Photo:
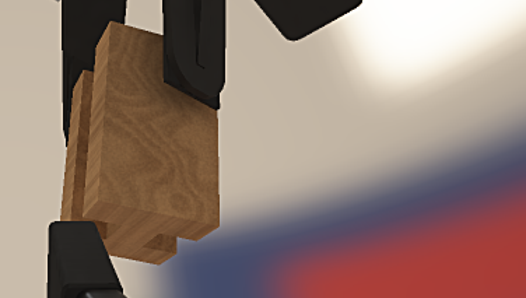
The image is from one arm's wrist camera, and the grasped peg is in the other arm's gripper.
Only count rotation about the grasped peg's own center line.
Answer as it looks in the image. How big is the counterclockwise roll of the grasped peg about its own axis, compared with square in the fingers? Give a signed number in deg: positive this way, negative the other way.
+19
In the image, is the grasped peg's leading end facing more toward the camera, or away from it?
Toward
